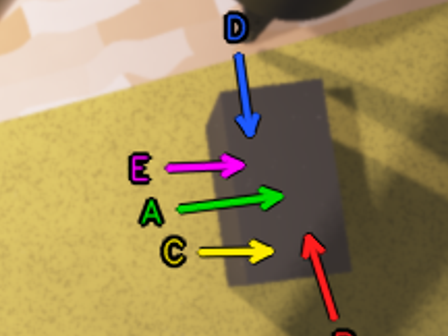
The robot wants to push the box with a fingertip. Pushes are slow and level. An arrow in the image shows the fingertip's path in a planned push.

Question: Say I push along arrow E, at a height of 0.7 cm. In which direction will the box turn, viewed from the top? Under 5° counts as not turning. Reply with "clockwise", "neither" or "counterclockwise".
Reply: clockwise
